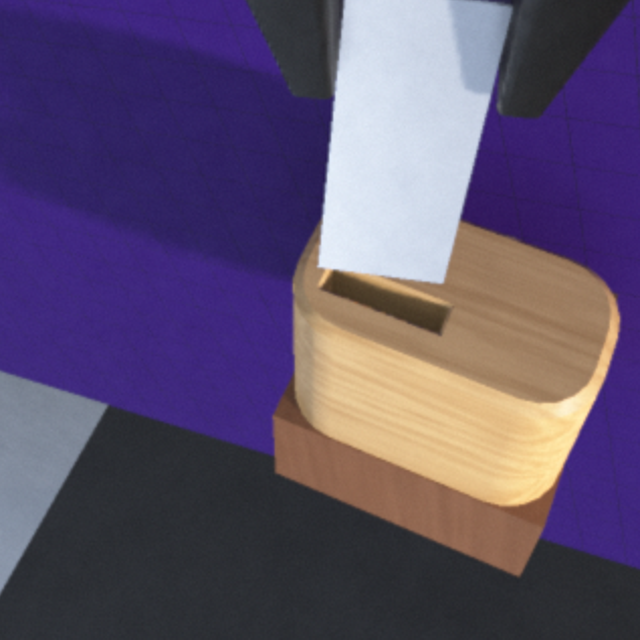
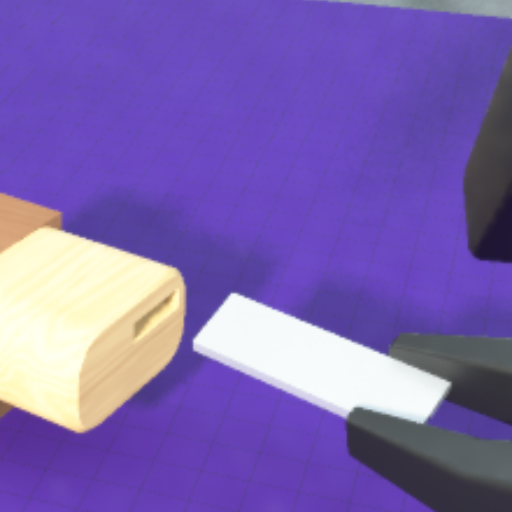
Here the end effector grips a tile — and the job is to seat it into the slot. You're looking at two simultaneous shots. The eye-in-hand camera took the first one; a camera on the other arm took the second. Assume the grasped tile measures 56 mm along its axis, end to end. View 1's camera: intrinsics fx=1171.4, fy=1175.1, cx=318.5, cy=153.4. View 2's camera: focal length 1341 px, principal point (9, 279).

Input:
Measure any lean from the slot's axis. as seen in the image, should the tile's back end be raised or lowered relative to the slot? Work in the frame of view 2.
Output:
it should be raised.

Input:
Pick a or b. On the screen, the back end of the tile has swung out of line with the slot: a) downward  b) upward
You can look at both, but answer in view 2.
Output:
a

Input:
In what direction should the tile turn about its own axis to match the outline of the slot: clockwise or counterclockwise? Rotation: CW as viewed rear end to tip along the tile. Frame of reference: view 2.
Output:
Clockwise

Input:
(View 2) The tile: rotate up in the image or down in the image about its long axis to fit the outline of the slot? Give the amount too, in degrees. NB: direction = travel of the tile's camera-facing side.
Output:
Up, 16°

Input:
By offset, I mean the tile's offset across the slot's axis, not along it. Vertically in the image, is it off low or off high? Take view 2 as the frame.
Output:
High

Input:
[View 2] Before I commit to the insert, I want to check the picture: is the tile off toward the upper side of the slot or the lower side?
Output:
It's off toward the upper side in the picture.

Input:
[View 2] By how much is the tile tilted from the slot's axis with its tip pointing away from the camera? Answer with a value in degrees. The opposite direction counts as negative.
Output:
-1

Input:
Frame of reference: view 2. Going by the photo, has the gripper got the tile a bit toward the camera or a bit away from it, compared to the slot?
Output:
A bit toward the camera, 2.4 mm.

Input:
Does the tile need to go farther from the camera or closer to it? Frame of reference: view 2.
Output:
Farther from the camera, by 2.4 mm.
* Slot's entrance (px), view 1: (385, 296)
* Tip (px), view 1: (381, 267)
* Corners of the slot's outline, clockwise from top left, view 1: (333, 262), (450, 306), (439, 332), (321, 286)
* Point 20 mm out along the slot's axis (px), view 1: (392, 229)
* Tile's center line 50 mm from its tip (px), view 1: (423, 23)
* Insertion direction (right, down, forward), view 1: [-0.01, 0.58, 0.81]
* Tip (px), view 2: (212, 320)
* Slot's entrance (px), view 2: (156, 315)
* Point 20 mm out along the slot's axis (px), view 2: (228, 340)
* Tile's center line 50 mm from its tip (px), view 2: (407, 404)
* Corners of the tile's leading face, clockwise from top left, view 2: (232, 292), (232, 301), (192, 349), (192, 341)
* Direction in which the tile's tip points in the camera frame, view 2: [-0.79, -0.35, 0.51]
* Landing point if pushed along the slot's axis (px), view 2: (157, 301)
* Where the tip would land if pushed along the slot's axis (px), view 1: (376, 317)

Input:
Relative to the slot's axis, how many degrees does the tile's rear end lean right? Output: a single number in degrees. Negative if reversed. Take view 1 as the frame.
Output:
2

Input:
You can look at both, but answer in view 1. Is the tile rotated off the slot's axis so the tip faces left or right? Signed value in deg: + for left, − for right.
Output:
2
